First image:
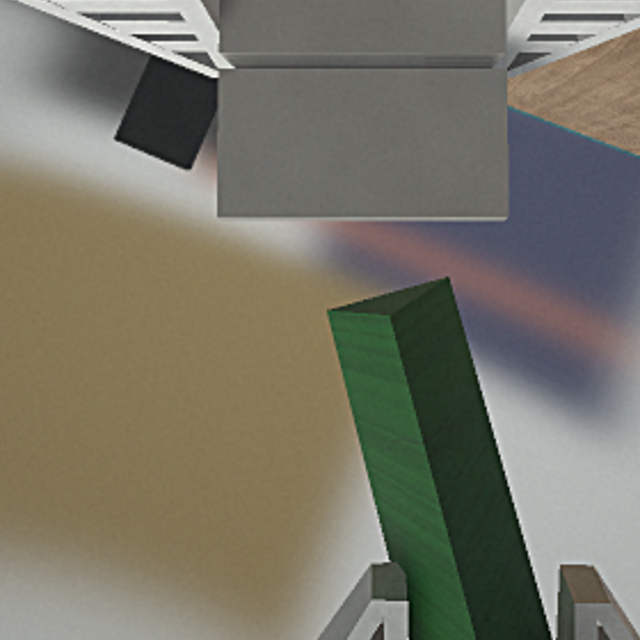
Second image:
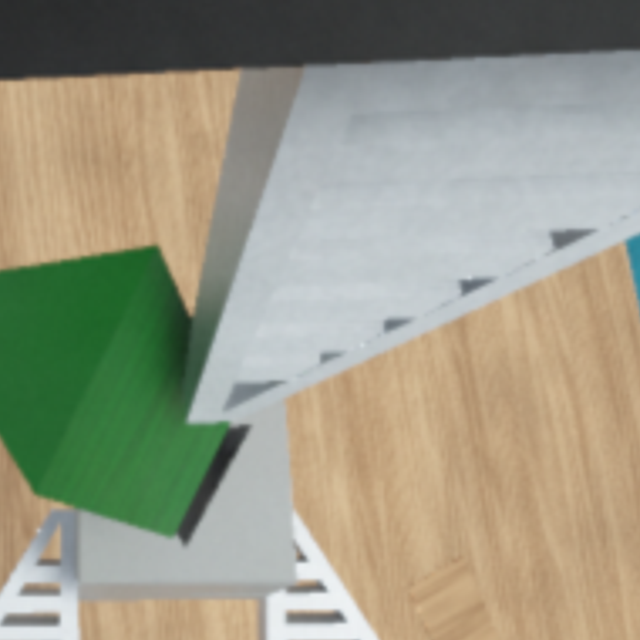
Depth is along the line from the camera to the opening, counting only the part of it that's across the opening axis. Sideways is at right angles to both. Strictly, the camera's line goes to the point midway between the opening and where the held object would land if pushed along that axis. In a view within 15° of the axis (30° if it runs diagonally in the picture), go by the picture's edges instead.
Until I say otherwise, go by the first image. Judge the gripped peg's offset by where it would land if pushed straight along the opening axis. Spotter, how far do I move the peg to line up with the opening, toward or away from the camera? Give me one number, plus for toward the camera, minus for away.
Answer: -2 mm
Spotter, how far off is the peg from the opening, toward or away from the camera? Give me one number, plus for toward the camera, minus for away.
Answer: +2 mm
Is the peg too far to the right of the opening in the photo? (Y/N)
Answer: Y
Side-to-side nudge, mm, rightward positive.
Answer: -4 mm
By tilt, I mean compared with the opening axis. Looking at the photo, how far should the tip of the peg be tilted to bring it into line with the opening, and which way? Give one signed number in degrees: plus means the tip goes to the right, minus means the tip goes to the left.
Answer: 15°
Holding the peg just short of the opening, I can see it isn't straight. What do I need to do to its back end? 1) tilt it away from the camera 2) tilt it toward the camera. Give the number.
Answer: 1
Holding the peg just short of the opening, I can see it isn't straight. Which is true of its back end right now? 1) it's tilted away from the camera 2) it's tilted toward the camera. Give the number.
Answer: 2
